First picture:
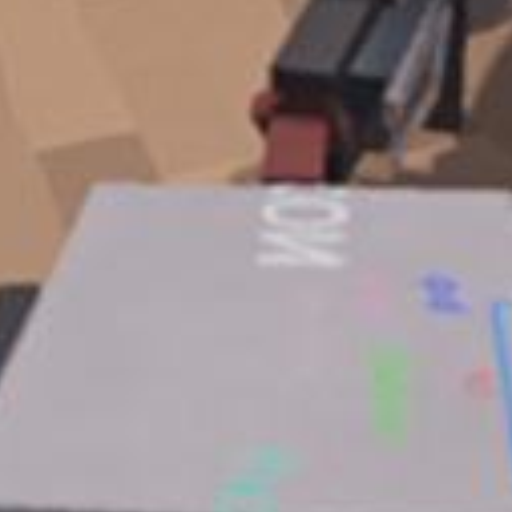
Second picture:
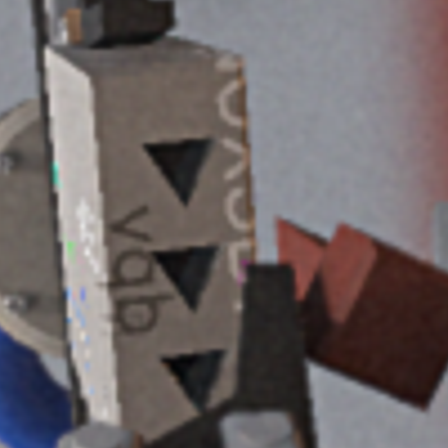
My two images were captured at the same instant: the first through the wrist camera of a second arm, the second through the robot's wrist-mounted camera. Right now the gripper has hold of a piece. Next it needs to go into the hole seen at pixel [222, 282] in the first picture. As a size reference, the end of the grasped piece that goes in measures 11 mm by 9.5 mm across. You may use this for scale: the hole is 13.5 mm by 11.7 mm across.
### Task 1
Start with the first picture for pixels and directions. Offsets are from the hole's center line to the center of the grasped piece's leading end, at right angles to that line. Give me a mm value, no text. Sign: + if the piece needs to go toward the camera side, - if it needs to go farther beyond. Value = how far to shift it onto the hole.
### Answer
6.2
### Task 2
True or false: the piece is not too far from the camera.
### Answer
False
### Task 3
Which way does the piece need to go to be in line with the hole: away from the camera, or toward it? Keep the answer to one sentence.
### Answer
It needs to go toward the camera.
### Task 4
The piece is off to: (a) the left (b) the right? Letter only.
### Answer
b
